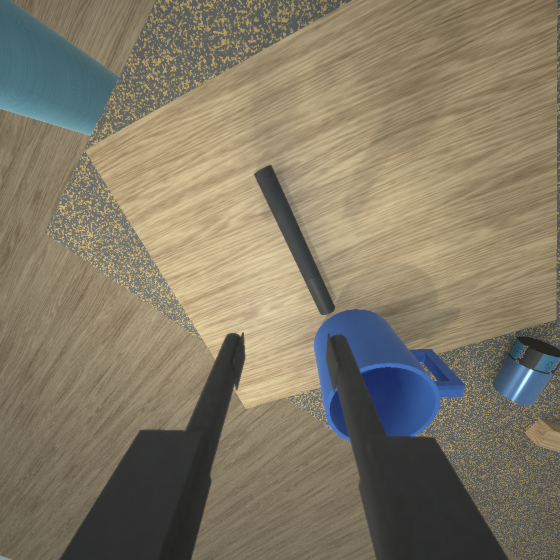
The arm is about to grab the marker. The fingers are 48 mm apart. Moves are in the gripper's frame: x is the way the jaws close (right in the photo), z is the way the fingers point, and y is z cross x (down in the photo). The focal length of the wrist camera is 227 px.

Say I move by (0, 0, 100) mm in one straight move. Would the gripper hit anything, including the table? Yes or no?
Yes
